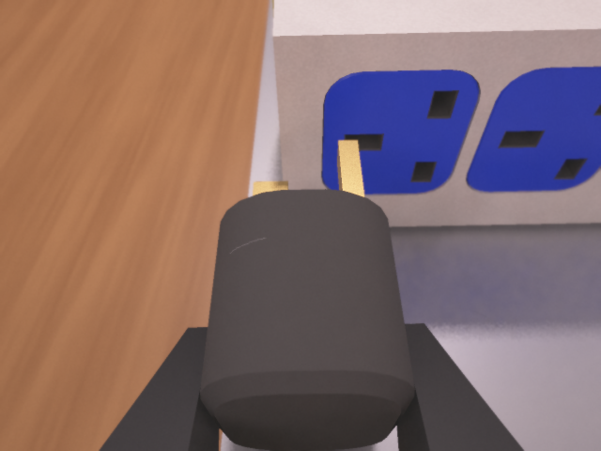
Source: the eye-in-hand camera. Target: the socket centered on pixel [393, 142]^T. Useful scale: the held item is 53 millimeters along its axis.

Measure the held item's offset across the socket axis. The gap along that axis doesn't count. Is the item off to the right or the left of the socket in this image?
The left
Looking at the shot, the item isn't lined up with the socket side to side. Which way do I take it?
Right
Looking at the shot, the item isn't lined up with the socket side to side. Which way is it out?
Left
